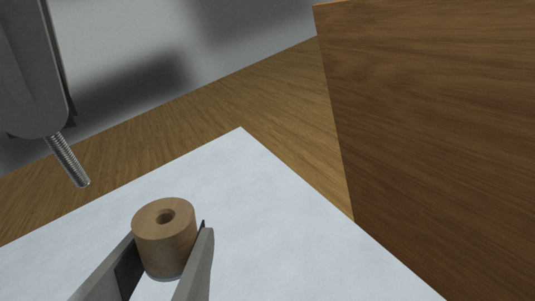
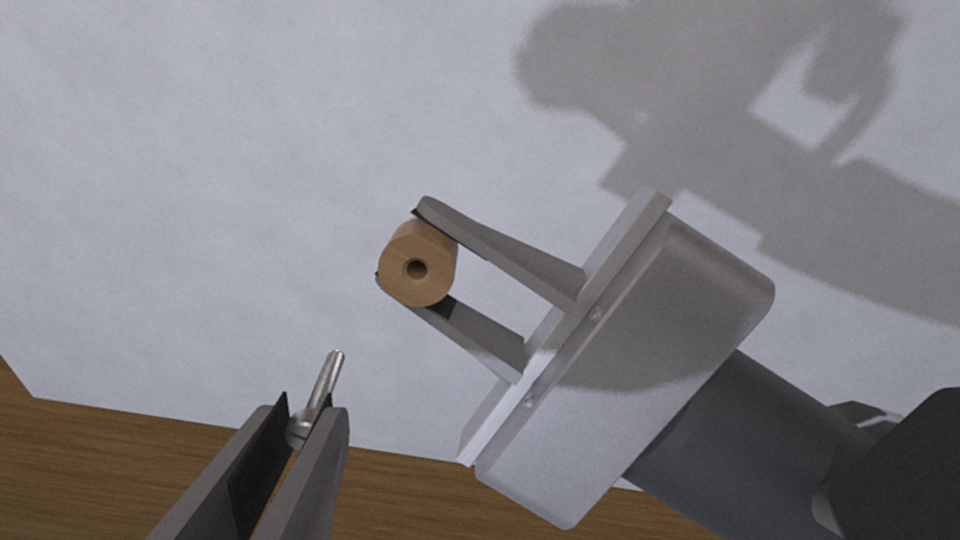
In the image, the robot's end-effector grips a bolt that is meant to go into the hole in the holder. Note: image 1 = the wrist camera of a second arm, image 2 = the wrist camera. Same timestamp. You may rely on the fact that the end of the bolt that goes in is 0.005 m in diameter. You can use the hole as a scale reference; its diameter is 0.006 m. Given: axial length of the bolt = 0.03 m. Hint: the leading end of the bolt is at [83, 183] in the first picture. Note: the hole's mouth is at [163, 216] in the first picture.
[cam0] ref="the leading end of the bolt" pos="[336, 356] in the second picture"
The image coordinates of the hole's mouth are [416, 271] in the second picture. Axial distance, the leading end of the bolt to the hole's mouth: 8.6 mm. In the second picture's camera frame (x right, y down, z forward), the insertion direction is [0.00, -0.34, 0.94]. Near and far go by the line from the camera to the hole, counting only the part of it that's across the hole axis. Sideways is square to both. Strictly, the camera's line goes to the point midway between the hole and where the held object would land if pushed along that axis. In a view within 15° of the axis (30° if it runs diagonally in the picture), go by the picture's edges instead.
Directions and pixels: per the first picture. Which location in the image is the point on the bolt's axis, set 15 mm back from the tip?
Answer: [62, 151]
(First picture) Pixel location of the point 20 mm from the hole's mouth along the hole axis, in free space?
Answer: [152, 170]
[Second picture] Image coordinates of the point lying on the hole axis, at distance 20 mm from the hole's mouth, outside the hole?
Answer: [406, 299]
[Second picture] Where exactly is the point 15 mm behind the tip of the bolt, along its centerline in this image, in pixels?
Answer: [322, 393]
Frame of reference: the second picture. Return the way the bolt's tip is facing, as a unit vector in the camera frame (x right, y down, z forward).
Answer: [-0.01, -0.48, 0.88]
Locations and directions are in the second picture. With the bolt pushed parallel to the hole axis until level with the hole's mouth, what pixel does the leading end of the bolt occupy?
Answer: [344, 341]
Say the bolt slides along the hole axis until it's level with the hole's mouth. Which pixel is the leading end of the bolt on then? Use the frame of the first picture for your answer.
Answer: [90, 201]
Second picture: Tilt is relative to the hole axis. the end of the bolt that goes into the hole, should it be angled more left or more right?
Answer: right
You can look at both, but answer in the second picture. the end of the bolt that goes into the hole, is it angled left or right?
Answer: left
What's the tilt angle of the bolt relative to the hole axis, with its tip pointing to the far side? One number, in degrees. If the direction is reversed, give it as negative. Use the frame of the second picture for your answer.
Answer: -7
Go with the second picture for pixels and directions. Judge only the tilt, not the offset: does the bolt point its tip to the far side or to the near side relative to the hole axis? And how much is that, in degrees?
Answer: 7 deg to the near side
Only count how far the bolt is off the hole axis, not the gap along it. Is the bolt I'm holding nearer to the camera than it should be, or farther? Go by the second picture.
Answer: It's farther than it should be.
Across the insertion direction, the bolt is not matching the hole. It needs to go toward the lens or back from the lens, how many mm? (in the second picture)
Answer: Toward the lens, 30 mm.
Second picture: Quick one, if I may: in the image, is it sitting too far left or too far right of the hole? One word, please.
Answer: left
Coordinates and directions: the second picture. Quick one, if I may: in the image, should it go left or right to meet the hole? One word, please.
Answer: right
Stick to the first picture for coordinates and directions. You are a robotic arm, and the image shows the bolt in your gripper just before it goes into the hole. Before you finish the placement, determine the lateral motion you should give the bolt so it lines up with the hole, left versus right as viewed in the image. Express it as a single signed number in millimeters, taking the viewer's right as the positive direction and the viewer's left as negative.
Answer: +21 mm
